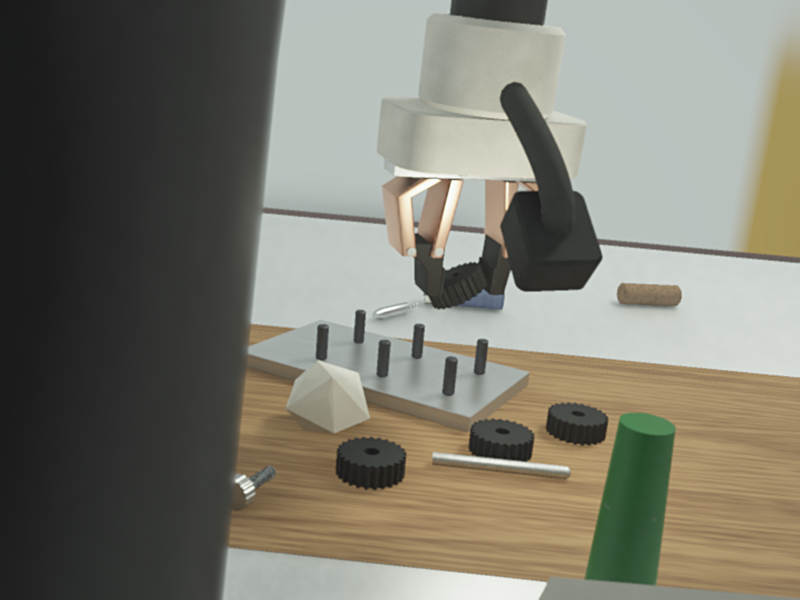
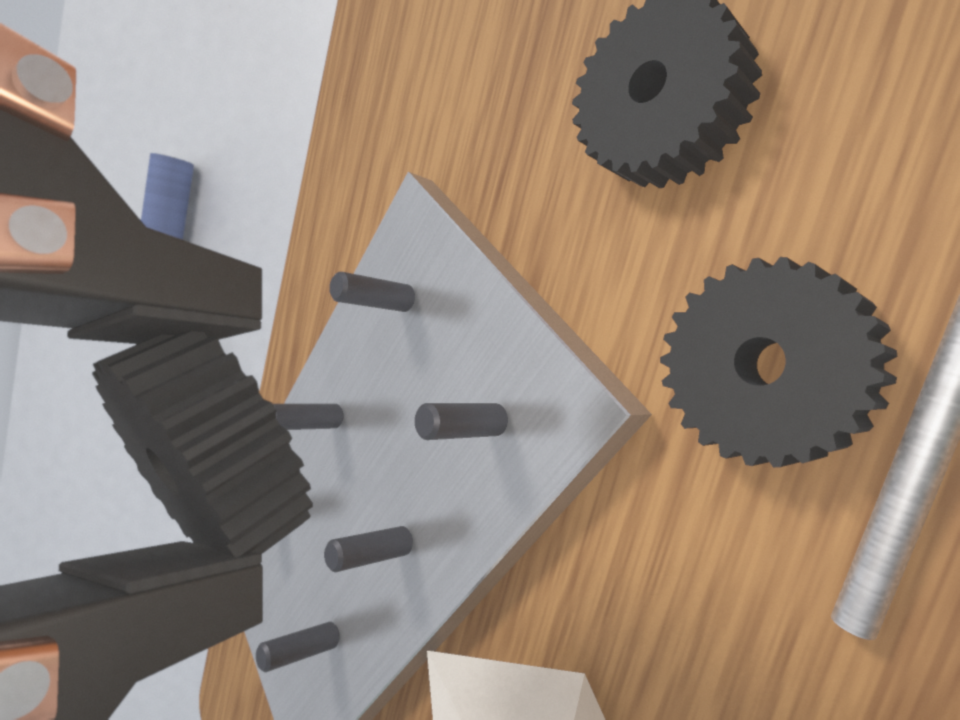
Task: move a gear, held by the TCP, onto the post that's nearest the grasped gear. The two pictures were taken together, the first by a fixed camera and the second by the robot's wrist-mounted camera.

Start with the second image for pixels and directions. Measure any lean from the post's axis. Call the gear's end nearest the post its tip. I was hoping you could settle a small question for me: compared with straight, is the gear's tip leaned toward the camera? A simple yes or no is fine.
Yes

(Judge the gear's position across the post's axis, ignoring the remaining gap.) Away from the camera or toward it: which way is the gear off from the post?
toward

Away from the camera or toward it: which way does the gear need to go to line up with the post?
away

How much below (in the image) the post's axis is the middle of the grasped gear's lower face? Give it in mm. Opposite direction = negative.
0.2
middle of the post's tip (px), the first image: (451, 357)
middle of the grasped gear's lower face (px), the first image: (460, 294)
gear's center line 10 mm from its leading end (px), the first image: (452, 278)
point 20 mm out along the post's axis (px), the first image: (455, 323)
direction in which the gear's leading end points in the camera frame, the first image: [0.42, 0.86, 0.29]
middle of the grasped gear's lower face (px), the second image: (240, 428)
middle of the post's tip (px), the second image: (423, 421)
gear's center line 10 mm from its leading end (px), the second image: (172, 467)
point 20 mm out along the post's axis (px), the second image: (335, 424)
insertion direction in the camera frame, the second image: [0.68, 0.06, 0.73]
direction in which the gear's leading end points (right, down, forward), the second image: [0.65, -0.45, 0.62]
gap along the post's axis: 37.8 mm
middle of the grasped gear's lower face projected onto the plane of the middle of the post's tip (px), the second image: (434, 422)
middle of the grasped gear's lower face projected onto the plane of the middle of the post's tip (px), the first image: (453, 359)

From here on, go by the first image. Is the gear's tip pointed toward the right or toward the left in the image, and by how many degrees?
Toward the right, 29°

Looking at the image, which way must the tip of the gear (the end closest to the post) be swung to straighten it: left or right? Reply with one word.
left
